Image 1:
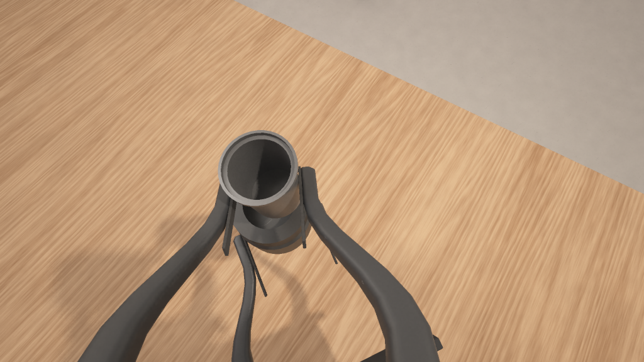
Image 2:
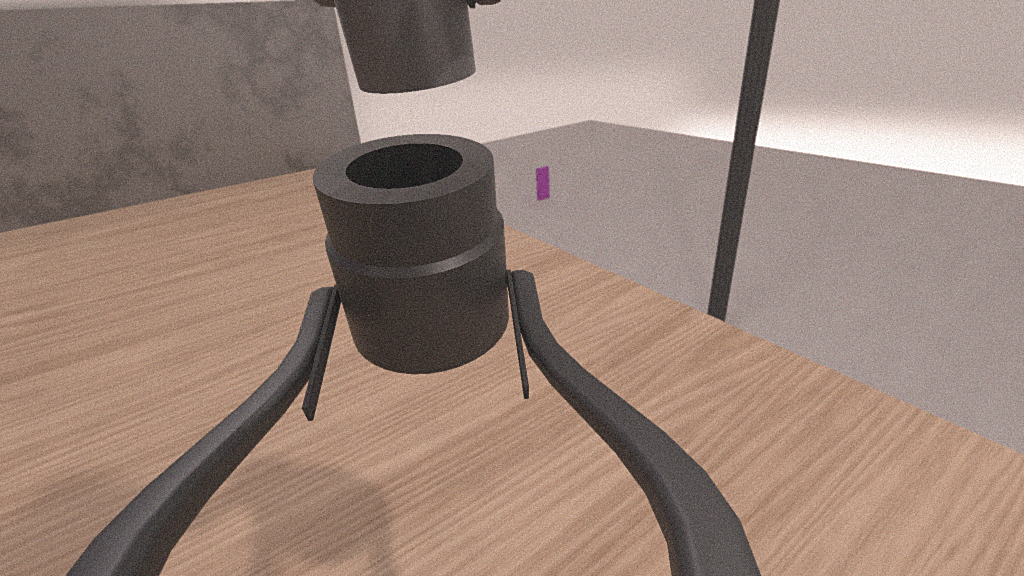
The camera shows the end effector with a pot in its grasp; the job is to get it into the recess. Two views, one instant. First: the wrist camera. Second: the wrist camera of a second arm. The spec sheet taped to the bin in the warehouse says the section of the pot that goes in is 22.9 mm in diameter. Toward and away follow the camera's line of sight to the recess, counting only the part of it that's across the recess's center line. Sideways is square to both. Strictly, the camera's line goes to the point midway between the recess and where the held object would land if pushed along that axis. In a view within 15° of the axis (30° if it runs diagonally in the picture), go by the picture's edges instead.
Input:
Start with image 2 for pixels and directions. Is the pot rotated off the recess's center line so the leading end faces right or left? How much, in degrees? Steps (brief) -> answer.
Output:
Leading end at (417, 77)
10 mm back along its center line: (406, 20)
If it were straight, that would be at (409, 20)
The difference has a component of 3.5 px left
At about 5.48 px/mm, that's 3.5 / 5.48 = 0.6 mm
Its tail end leans asin(0.6 / 10) = 3° that way, so its leading end points right
Final answer: right, 3°
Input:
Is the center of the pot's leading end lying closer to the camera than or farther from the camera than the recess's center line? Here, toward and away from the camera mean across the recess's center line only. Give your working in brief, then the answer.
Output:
Image 2: leading end at (417, 77), recess at (405, 163)
Image 1: leading end at (276, 192), recess at (268, 203)
Let g be the gap along the axis, d the offset away from image 2's camera, and s the offset to the right in image 2
s ≈ 5.4 mm
In image 2 it looks 15.9 mm out along the axis: 0.93 g + 0.36 d - 0.01 s = 15.9
In image 1 it looks 2.3 mm out along the axis: 0.27 g + 0.96 d - 0.04 s = 2.3
Solving: g = 18.1 mm, d = -2.5 mm
Final answer: closer
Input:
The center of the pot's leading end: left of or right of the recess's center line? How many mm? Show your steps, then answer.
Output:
Leading end at (417, 77), recess at (405, 163)
Gap along the axis ≈ 18.0 mm
Pushed straight in, it lands at (430, 165)
Its miss has a component of 24.9 px right
Scale that way ≈ 4.63 px/mm
Offset = 24.9 / 4.63 = 5.4 mm
Final answer: right, 5.4 mm
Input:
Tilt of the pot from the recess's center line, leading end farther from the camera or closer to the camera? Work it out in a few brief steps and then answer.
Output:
If it were straight, the pot would be seen about 77° from end-on
It's seen about 79° from end-on
Its tail end leans 79 - 77 = 2° farther from the camera, so its leading end points closer to the camera
Final answer: closer
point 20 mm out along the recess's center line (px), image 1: (262, 192)
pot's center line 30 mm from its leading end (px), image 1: (259, 169)
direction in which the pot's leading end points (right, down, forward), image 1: [0.05, 0.30, 0.95]
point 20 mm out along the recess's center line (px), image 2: (388, 66)
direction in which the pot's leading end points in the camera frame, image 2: [0.11, 0.82, 0.57]
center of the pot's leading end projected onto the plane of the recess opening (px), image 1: (280, 202)
